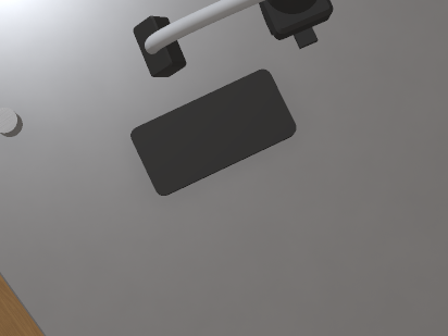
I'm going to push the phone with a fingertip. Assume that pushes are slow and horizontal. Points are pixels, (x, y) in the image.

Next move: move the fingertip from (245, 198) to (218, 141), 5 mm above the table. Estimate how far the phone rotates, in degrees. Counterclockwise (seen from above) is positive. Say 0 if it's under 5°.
0
